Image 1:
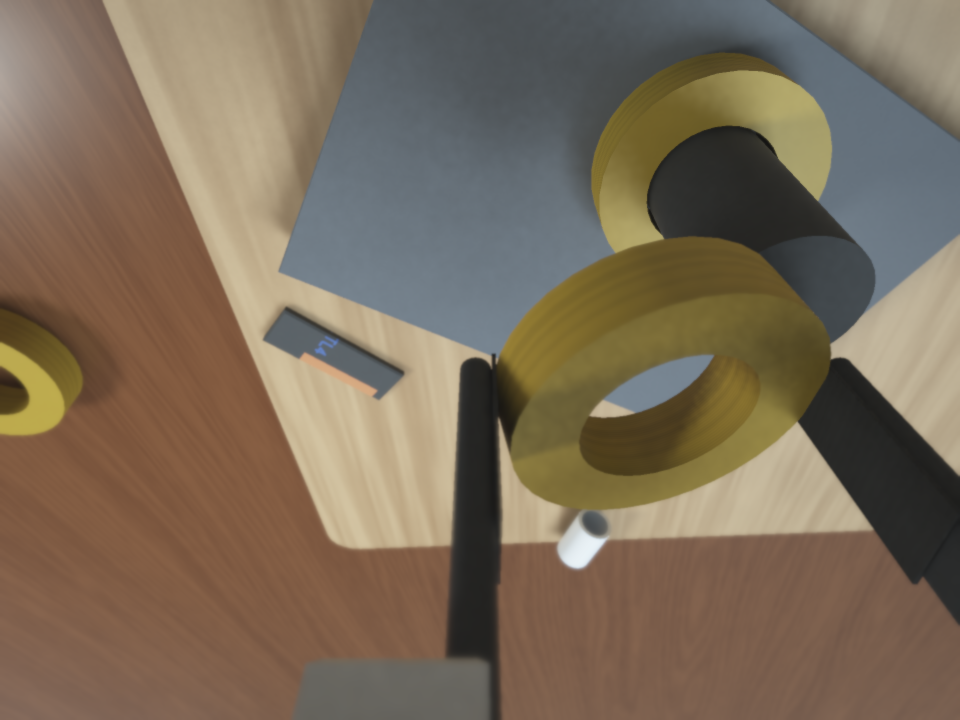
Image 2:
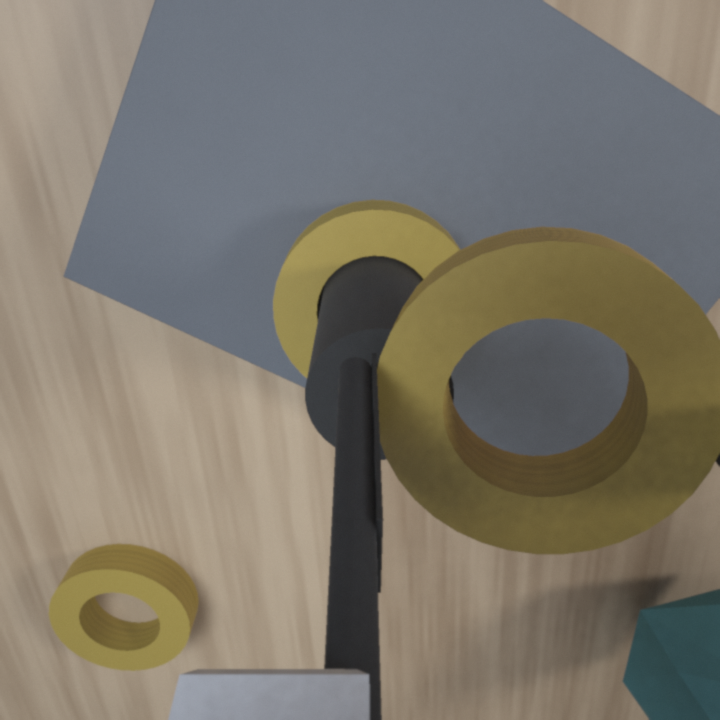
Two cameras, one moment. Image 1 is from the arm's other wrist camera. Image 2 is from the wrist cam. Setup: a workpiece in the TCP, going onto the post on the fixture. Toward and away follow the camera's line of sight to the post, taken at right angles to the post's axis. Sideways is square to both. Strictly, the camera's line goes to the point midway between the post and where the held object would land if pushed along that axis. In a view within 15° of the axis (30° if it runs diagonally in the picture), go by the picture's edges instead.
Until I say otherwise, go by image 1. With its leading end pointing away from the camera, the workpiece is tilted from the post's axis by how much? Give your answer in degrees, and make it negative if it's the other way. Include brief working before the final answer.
If it were straight, the workpiece would be seen about 44° from end-on
It's seen about 53° from end-on
Its rear end leans 53 - 44 = 9° farther from the camera, so its leading end points closer to the camera
=> -9
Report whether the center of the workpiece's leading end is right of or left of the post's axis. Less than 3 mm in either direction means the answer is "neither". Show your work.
Leading end at x=637, y=362, post at x=788, y=306
Gap along the axis ≈ 5.9 mm
Pushed straight on, it lands at x=630, y=338
Its miss has a component of 157.2 px left
Scale that way ≈ 6.57 px/mm
Offset = 157.2 / 6.57 = 23.9 mm
=> Left
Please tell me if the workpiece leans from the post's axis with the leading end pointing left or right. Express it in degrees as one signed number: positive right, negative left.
-7
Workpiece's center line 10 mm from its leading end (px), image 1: x=663, y=410
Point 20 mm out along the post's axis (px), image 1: x=848, y=395
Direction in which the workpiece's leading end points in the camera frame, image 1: [-0.20, -0.70, 0.68]
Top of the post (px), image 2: x=379, y=397
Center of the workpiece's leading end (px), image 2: x=535, y=379
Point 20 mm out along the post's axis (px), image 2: x=382, y=465
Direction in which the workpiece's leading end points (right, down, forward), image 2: [0.20, -0.35, 0.92]
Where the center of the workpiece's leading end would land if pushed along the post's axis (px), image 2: x=526, y=363
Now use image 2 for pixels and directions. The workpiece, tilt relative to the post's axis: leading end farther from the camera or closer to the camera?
Farther
